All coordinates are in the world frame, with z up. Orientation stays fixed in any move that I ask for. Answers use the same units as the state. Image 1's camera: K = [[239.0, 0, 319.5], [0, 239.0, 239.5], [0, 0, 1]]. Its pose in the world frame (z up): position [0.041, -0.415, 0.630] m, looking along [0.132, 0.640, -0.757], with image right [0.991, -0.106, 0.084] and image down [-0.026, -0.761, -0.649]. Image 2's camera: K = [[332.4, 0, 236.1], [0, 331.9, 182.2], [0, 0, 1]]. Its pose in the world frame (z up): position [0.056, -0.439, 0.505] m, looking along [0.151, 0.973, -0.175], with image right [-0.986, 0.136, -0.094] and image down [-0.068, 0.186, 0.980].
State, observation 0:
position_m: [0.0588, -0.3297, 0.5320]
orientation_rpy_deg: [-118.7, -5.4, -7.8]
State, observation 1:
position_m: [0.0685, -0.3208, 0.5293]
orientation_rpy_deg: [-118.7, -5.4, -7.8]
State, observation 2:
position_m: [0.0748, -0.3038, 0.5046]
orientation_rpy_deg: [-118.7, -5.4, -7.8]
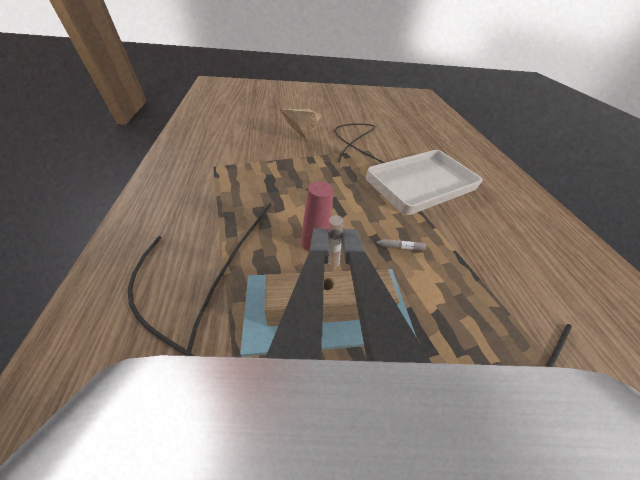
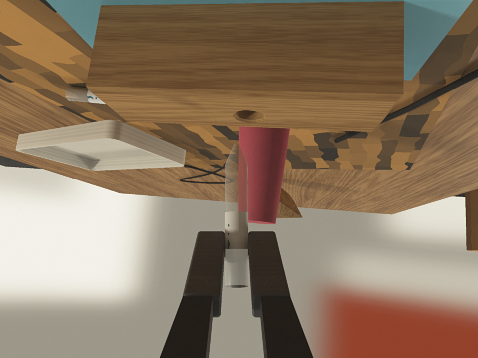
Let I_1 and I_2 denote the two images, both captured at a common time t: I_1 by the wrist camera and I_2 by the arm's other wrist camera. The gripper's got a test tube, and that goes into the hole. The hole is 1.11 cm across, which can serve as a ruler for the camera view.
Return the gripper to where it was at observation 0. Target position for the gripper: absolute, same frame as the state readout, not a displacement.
[0.0588, -0.3297, 0.5320]
